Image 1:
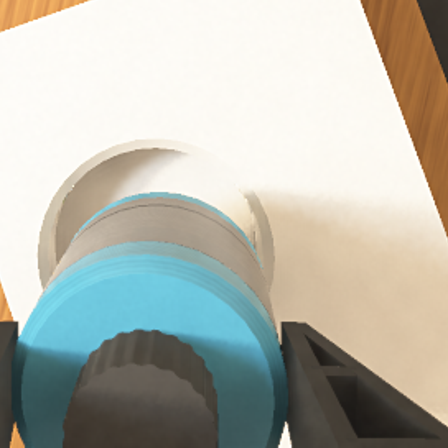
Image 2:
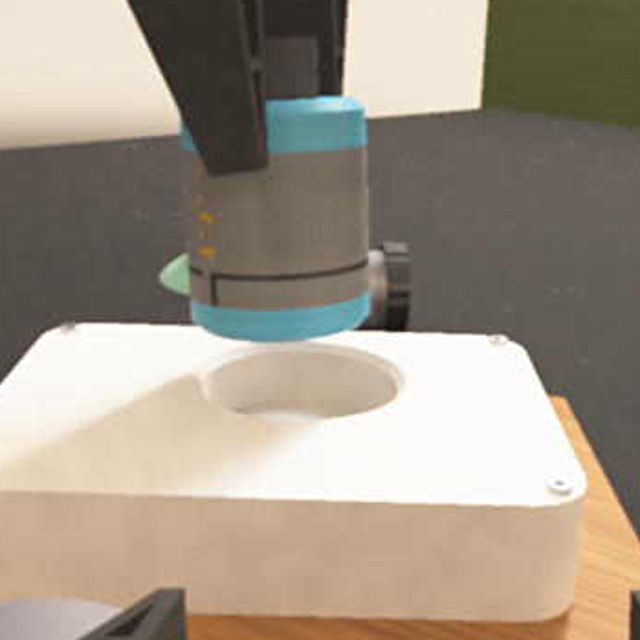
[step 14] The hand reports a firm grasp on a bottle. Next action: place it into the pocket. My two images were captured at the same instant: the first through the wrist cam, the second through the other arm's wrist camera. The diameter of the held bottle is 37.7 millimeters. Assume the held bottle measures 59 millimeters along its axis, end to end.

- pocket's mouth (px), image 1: (155,256)
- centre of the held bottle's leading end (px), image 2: (281,322)
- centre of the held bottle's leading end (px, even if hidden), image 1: (161,291)
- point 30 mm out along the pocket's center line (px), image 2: (303,241)
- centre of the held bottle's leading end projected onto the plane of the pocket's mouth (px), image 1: (161,277)

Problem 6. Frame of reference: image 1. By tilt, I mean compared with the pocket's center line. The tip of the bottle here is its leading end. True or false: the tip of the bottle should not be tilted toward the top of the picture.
True

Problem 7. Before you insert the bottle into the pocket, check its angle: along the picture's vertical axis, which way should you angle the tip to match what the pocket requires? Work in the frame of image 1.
Down
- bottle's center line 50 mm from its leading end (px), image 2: (271,83)
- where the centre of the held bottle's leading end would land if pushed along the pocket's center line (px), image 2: (280,375)
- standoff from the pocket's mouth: 12.1 mm

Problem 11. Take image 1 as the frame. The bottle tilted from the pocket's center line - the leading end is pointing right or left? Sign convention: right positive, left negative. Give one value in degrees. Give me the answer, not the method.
3

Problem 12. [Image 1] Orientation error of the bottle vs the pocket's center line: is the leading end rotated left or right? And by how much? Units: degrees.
right, 3°
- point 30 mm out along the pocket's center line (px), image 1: (156,290)

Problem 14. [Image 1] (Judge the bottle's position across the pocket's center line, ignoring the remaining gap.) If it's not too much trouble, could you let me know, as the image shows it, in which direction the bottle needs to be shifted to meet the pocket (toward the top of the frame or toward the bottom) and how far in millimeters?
Toward the top of the frame, 4.1 mm

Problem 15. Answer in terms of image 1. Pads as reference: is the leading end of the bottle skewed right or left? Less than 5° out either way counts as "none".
none
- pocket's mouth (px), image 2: (300,376)
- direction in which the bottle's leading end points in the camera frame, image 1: [0.10, -0.05, 0.99]
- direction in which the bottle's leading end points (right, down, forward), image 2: [0.03, 0.98, 0.21]
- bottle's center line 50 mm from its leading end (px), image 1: (144,409)

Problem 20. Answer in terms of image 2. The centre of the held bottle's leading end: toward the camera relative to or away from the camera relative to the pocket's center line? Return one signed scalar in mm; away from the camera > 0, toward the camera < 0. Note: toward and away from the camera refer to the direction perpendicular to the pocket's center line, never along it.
0.5

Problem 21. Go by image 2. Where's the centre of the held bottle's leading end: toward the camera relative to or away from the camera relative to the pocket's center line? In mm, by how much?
away, 0.5 mm
